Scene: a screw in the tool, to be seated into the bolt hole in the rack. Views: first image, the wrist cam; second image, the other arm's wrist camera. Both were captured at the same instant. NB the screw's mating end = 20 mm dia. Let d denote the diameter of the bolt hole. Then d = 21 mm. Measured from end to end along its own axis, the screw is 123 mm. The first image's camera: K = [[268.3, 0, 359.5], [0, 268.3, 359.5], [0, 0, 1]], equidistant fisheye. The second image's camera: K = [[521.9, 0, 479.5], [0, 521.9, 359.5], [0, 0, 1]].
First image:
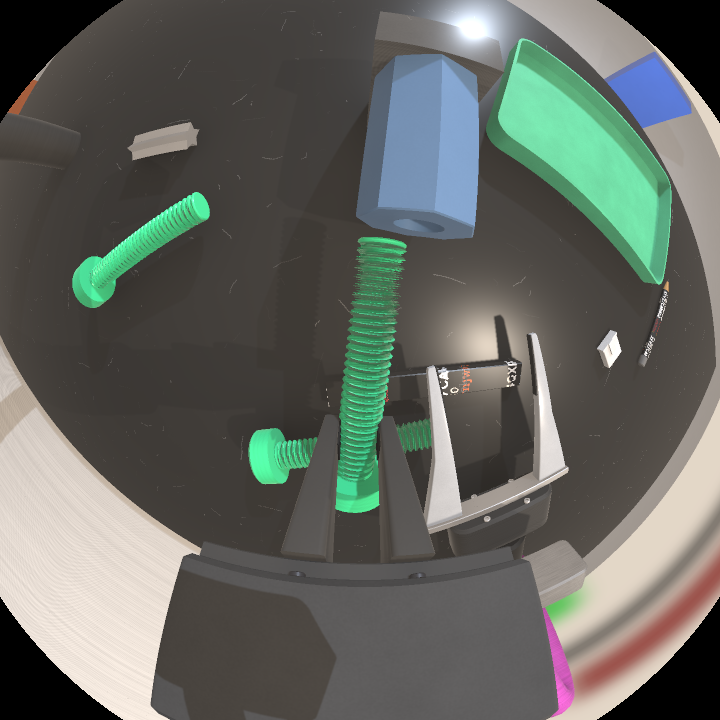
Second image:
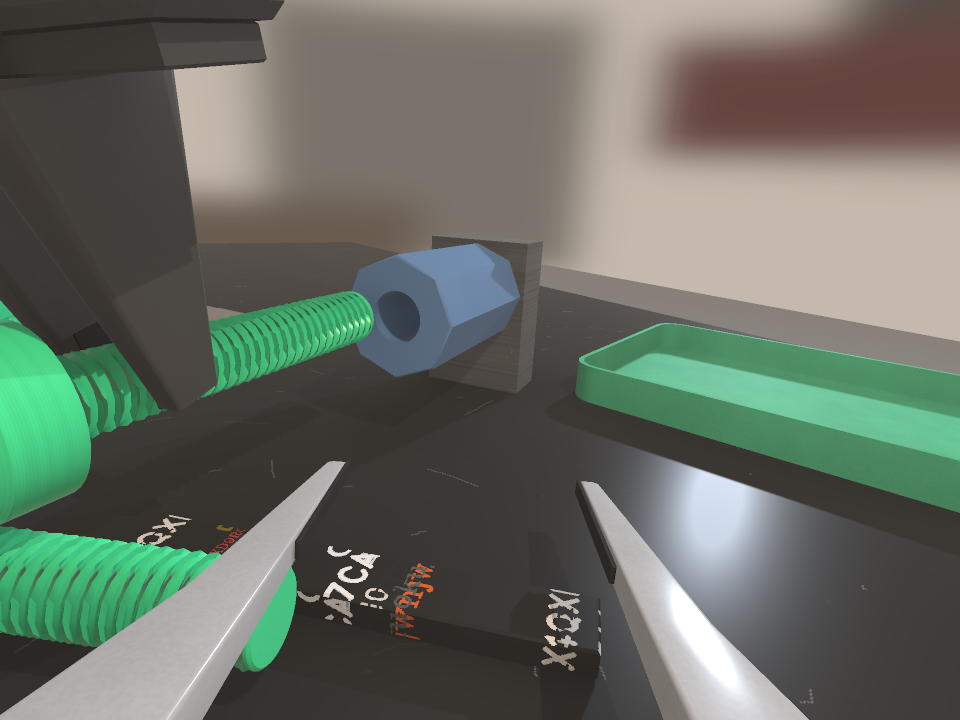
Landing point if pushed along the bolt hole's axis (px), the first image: (385, 220)
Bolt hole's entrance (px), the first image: (419, 226)
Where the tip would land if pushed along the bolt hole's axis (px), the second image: (367, 311)
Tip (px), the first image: (382, 241)
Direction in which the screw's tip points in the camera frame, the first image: [0.11, -0.95, -0.29]
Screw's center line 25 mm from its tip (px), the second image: (309, 328)
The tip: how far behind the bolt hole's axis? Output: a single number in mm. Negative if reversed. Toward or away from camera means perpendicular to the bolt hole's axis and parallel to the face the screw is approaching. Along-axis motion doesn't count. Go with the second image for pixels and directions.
13
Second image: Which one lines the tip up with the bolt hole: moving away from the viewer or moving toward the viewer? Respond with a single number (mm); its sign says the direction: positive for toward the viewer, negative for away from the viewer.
13
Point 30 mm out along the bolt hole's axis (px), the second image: (349, 333)
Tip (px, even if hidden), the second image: (353, 315)
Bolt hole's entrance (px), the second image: (396, 317)
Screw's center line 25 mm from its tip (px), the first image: (375, 302)
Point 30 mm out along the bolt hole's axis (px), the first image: (410, 297)
